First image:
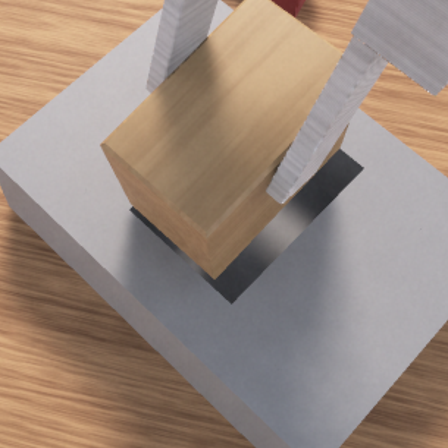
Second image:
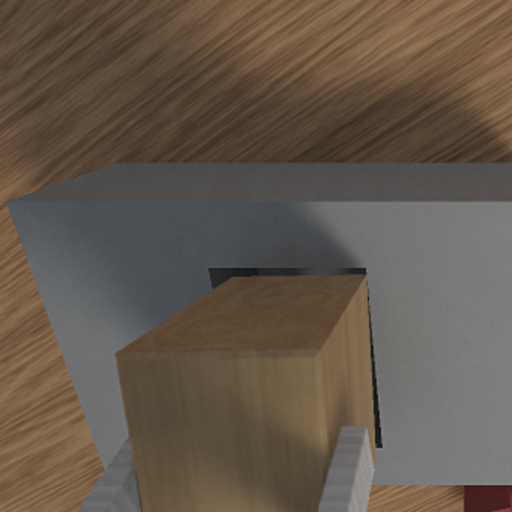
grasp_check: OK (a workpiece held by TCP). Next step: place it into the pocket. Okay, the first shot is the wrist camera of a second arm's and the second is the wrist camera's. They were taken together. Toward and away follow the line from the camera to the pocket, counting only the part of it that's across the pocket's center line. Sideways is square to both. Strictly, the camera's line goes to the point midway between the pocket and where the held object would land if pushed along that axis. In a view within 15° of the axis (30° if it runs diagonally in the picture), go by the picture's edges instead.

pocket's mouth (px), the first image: (248, 188)
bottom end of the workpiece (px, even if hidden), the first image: (234, 177)
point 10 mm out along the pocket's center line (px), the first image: (254, 172)
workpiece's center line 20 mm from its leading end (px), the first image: (233, 148)
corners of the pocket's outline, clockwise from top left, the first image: (129, 209), (263, 86), (364, 168), (231, 304)
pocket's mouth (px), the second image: (302, 364)
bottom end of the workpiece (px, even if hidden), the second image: (308, 370)
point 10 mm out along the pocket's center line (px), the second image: (288, 390)
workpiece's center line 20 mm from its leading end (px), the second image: (281, 415)
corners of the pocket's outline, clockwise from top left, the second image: (207, 267), (366, 267), (382, 447), (247, 447)
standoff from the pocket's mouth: 5.7 mm
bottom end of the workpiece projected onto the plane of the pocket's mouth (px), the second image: (315, 356)
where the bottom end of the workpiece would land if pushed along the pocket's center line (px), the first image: (231, 185)

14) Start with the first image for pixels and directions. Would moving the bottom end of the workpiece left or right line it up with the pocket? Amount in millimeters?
4.5 mm right

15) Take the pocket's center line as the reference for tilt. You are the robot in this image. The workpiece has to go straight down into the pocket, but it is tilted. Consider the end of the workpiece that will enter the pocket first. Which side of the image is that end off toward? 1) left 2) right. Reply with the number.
2

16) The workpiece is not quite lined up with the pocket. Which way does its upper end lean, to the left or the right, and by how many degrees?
To the left, 6.4°

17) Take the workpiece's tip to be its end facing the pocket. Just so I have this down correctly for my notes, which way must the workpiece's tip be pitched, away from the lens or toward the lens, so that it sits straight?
Toward

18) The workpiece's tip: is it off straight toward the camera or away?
Away, by 7.9°.

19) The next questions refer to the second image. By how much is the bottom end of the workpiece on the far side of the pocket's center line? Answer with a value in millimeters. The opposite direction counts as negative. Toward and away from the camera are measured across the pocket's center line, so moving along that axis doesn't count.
-4.1
